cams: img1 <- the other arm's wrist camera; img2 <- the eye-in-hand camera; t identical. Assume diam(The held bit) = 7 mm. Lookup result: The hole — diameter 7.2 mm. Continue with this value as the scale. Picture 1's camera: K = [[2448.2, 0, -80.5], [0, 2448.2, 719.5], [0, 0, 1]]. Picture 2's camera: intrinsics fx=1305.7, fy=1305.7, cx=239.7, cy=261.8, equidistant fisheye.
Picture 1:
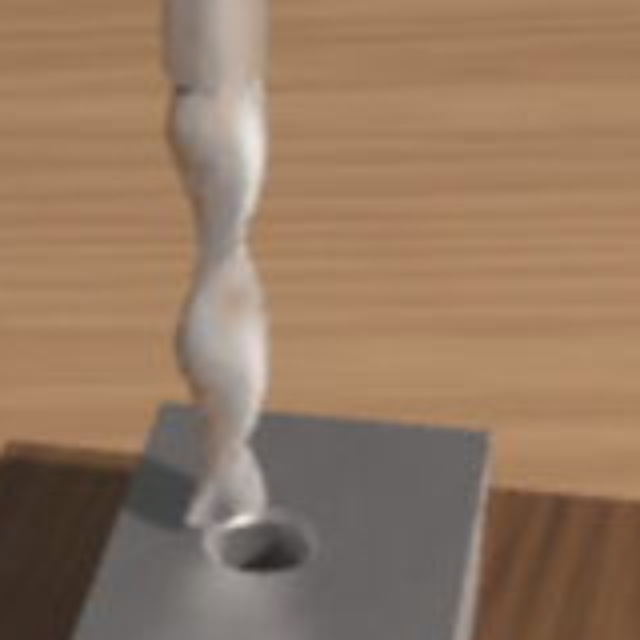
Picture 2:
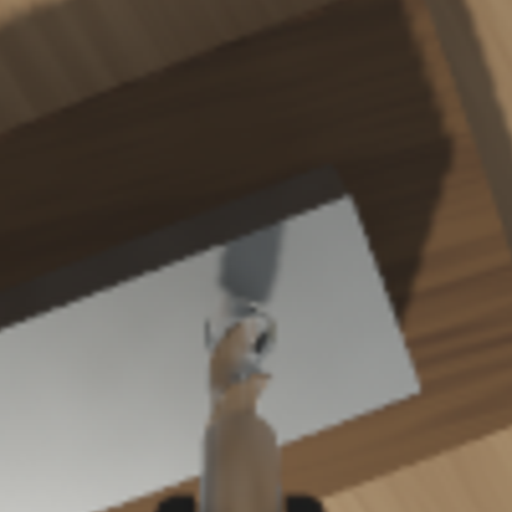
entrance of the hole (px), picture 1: (260, 539)
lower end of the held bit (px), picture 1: (225, 509)
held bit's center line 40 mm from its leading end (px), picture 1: (213, 28)
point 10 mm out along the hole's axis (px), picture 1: (263, 429)
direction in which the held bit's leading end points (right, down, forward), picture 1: [0.10, 0.74, 0.66]
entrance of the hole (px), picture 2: (240, 334)
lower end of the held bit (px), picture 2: (240, 315)
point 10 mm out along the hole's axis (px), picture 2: (245, 364)
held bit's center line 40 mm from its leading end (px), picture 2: (240, 458)
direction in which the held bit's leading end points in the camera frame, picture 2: [0.00, -0.29, 0.96]
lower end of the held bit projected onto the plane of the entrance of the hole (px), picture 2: (239, 310)
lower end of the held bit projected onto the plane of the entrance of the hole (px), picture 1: (225, 528)
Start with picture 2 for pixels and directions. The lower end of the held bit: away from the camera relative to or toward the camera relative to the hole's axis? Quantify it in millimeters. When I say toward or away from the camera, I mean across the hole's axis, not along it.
toward, 3.1 mm
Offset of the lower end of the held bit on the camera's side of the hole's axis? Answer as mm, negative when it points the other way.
3.1
